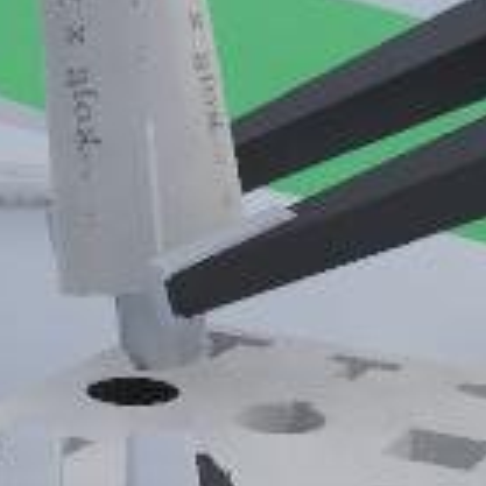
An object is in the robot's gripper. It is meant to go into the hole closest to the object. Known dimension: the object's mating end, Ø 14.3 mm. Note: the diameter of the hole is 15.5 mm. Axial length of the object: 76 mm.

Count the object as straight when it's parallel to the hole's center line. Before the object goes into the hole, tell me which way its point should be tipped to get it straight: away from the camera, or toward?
Away
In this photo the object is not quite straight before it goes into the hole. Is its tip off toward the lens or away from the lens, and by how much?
Toward the lens, 8°
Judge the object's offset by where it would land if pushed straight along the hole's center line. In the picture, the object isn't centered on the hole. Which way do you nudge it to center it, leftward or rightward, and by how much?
Leftward, 5.6 mm
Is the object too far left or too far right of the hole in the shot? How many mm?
Right, 5.6 mm
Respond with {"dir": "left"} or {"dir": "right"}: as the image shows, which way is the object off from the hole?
{"dir": "right"}
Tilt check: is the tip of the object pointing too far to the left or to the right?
right
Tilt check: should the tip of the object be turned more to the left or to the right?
left
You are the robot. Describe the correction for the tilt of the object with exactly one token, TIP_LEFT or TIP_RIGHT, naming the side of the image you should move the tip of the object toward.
TIP_LEFT
